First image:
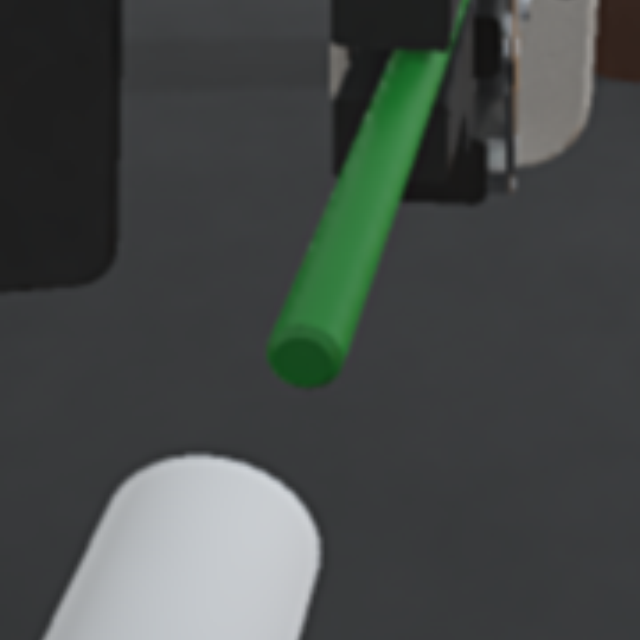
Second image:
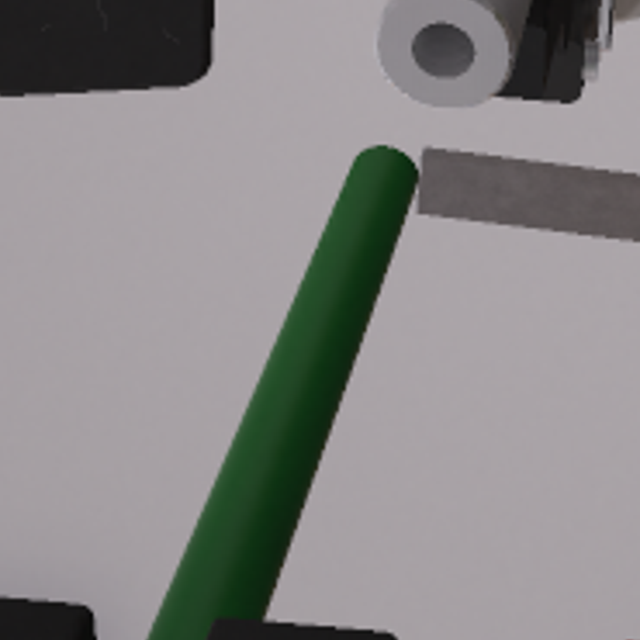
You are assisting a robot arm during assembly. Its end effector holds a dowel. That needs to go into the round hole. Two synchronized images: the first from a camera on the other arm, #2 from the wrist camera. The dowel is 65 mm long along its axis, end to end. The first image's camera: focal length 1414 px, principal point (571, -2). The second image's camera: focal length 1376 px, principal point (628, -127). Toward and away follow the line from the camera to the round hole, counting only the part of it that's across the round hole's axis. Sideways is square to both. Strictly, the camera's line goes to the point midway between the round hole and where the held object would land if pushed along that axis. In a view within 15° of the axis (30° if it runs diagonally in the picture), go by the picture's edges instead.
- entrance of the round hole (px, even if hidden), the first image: (213, 538)
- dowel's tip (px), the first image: (302, 362)
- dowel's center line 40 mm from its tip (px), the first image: (414, 72)
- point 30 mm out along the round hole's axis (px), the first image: (330, 231)
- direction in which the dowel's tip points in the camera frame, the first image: [-0.06, 0.38, -0.92]
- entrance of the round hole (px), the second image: (443, 51)
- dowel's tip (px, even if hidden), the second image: (387, 169)
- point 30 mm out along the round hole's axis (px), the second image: (343, 324)
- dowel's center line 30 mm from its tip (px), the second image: (237, 551)
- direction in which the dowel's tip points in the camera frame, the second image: [0.08, -0.40, 0.91]
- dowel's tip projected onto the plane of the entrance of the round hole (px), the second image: (425, 69)
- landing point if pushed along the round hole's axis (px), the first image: (246, 519)
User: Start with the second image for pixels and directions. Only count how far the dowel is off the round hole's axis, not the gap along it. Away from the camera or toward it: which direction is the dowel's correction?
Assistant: Toward the camera.
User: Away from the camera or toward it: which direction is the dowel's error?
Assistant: Away from the camera.
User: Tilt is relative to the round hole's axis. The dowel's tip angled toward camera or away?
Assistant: toward
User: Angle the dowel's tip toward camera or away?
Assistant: away
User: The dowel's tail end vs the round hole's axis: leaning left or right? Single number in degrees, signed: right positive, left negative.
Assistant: 0
